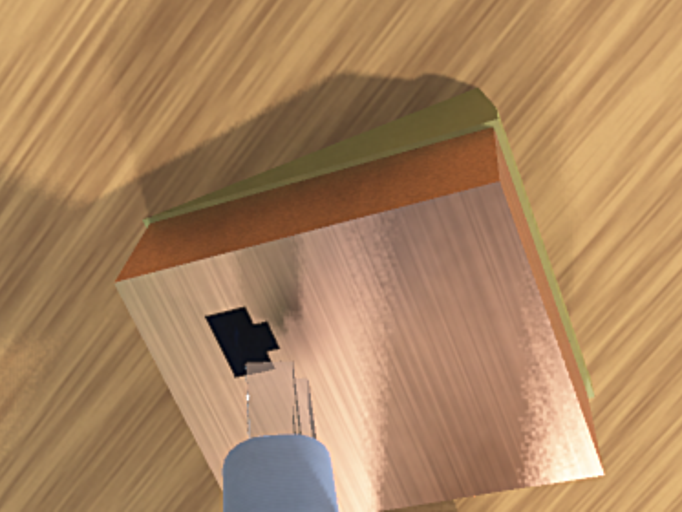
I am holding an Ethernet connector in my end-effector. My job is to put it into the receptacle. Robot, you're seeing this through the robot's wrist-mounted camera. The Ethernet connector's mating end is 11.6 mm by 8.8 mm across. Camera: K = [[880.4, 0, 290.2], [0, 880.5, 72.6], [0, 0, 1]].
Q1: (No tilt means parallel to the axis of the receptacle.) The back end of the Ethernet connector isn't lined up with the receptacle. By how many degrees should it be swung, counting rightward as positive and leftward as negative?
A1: -15°

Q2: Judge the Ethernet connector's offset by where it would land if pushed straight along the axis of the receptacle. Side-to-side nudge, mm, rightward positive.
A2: -6 mm

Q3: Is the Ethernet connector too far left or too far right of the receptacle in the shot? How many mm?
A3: Right, 6 mm

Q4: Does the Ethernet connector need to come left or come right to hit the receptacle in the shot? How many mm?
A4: Left, 6 mm

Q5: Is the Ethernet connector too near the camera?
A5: No

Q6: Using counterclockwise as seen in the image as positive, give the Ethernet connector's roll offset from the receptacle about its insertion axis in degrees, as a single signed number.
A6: -22

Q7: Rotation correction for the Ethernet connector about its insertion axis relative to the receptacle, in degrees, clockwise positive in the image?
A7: -22
